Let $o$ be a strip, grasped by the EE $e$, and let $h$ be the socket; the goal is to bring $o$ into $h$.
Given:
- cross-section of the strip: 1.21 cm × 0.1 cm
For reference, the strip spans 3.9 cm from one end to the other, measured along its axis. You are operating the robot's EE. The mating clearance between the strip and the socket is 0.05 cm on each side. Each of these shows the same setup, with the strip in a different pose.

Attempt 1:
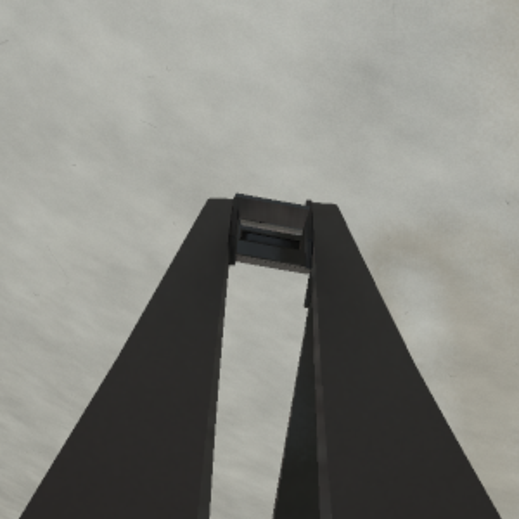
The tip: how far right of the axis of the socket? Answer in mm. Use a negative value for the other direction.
0
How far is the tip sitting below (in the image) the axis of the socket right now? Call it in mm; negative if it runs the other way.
0
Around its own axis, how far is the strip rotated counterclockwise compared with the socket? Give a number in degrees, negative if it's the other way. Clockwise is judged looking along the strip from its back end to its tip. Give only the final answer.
0.0
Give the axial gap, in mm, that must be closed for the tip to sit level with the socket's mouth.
Hard to tell from nearly end-on: roughly 16 to 39 mm. A side view would help.

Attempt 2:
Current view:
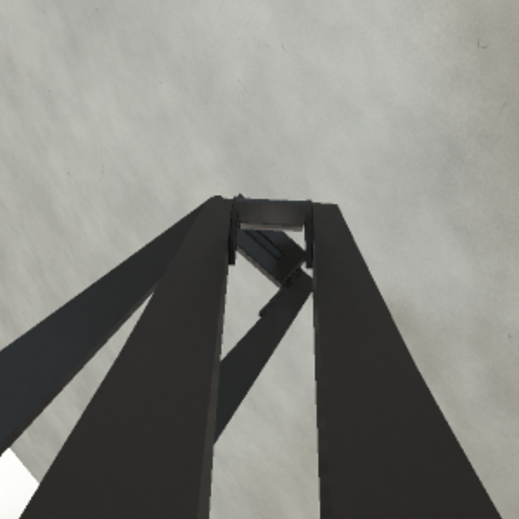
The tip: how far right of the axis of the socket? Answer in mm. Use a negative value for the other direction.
2
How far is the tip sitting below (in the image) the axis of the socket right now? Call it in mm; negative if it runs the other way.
0
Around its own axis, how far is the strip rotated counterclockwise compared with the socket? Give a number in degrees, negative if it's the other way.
39.3
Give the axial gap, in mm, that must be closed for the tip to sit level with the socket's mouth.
Hard to tell from nearly end-on: roughly 15 to 38 mm. A side view would help.

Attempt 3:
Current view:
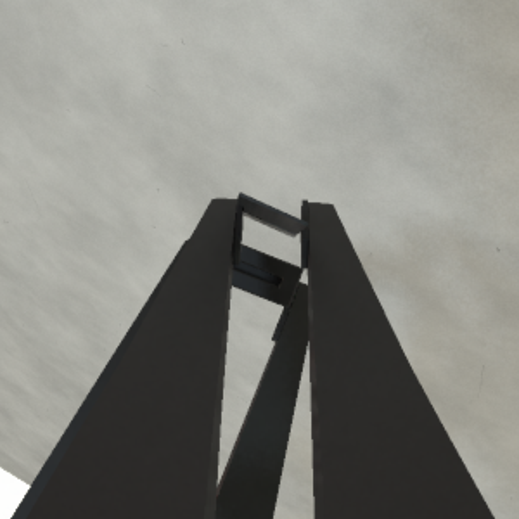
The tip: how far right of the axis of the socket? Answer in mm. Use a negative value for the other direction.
3
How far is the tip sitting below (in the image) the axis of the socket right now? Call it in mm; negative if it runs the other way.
-9
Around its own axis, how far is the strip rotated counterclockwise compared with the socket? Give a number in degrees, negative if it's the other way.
-2.4
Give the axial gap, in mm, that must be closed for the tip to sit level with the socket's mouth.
Hard to tell from nearly end-on: roughly 6 to 28 mm. A side view would help.

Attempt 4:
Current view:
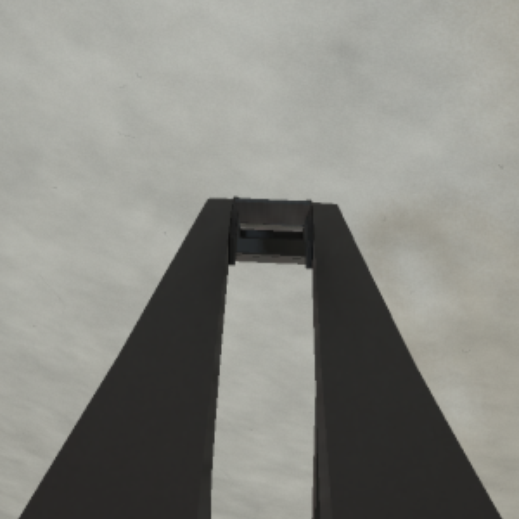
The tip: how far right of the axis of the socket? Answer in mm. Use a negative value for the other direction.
0
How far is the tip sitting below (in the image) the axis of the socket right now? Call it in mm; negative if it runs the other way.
0
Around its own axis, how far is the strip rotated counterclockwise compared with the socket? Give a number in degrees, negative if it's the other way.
0.0
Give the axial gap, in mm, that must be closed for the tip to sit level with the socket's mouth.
Hard to tell from nearly end-on: roughly 7 to 29 mm. A side view would help.

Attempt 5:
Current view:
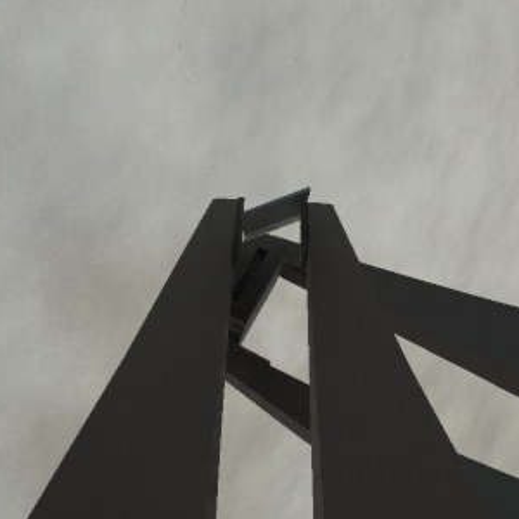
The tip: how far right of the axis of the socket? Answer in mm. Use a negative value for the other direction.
2
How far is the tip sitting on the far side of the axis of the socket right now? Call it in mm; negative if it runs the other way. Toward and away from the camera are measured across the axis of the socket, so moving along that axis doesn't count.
9
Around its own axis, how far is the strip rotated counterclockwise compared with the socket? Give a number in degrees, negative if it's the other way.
-39.7
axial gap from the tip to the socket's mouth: 6 mm

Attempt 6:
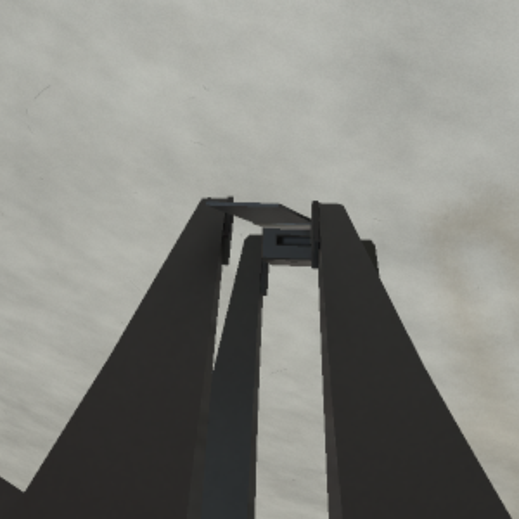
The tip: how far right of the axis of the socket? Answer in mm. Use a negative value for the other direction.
0
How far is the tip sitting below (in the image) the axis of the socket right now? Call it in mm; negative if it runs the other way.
0
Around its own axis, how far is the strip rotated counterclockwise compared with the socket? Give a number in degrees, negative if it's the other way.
0.2
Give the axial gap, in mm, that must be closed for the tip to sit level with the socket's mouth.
Hard to tell from nearly end-on: roughly 25 to 49 mm. A side view would help.

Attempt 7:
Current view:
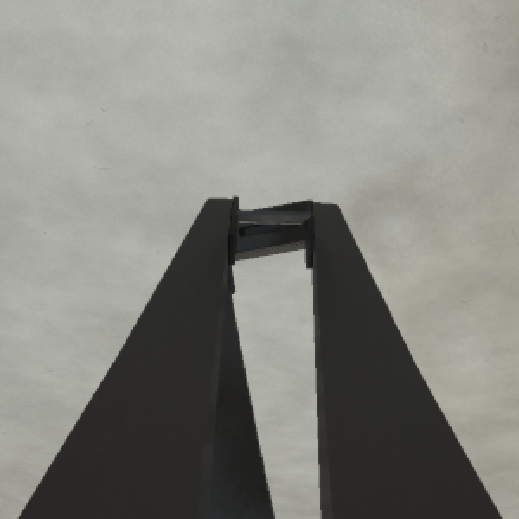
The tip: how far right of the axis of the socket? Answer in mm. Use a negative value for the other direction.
0
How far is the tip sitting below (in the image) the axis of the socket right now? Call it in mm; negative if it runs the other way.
2
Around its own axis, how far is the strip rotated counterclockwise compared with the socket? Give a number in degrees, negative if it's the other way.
-11.8
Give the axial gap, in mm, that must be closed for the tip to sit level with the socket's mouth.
Hard to tell from nearly end-on: roughly 21 to 45 mm. A side view would help.
